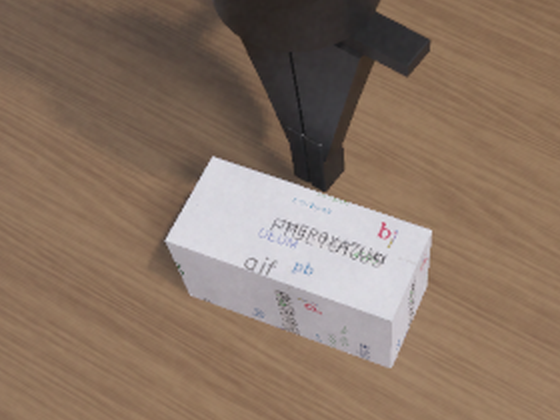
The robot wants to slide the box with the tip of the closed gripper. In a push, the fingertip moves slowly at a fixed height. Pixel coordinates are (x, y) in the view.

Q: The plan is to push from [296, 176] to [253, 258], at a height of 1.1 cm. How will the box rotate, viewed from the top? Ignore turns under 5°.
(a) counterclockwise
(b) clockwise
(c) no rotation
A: a
